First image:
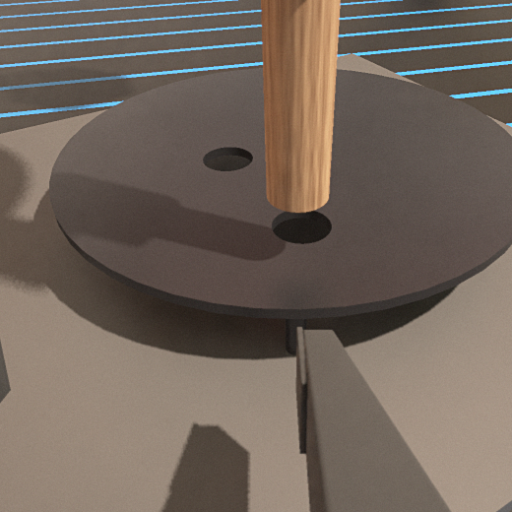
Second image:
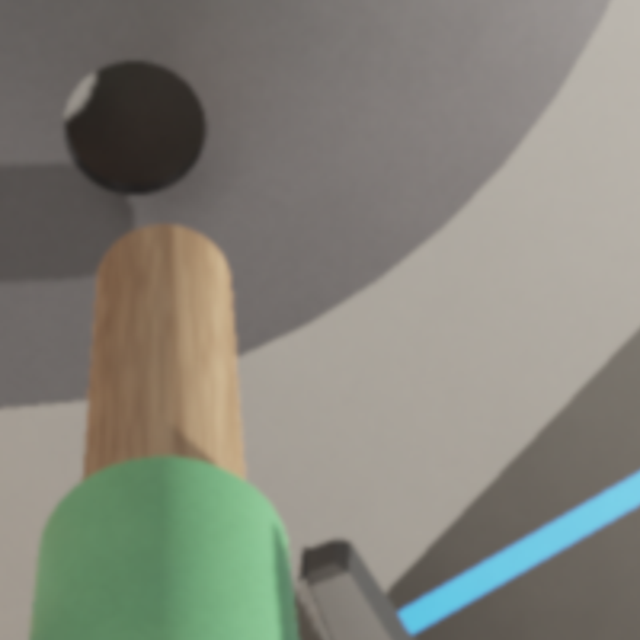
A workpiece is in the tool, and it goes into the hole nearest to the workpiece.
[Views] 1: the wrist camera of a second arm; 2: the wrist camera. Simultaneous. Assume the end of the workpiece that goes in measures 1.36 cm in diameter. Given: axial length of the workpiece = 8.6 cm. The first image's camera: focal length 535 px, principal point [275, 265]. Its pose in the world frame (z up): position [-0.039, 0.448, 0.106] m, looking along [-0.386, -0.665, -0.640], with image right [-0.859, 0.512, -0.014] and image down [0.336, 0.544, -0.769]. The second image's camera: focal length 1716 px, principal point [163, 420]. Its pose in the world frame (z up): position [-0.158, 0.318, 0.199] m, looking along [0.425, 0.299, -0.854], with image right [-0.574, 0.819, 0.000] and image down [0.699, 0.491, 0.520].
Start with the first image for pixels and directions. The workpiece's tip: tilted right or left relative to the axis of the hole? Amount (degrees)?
0.0°
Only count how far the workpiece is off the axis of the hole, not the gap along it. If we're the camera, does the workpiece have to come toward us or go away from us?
away from us
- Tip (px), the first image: [297, 194]
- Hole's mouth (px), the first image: [301, 225]
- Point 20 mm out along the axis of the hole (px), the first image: [303, 154]
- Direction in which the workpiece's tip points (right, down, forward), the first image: [0.01, 0.77, 0.64]
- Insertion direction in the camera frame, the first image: [0.01, 0.77, 0.64]
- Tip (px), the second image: [163, 285]
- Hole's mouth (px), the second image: [134, 129]
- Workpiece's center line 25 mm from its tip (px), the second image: [163, 412]
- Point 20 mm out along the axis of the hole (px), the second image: [131, 207]
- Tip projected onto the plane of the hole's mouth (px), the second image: [163, 219]
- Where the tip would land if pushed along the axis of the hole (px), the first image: [296, 252]
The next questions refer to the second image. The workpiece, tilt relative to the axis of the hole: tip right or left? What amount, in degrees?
0.0°
